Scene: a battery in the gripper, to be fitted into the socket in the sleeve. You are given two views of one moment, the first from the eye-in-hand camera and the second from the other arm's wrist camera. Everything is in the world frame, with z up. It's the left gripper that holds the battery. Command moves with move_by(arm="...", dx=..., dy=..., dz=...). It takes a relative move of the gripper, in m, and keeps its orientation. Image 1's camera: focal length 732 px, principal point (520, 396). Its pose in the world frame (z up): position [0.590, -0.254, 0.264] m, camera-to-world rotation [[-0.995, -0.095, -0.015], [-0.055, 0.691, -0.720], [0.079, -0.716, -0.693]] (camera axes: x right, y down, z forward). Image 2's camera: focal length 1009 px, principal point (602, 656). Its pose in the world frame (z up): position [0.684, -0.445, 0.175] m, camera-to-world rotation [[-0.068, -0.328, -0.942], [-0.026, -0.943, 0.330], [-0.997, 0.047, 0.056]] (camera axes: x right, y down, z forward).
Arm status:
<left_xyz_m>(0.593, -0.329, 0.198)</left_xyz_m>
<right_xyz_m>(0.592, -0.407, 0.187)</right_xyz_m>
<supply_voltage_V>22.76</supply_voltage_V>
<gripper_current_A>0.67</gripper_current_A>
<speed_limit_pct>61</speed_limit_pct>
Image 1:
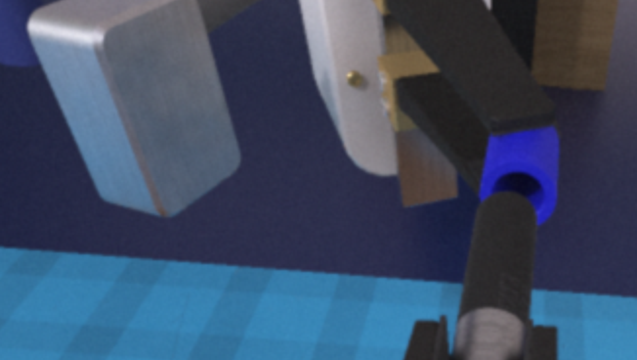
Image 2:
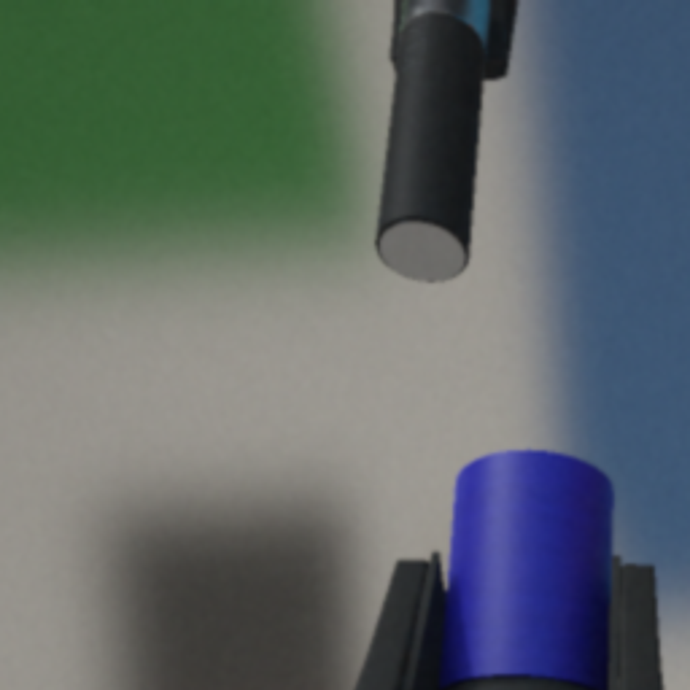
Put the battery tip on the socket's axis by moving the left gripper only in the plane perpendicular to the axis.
move_by(arm="left", dx=-0.001, dy=-0.001, dz=-0.014)
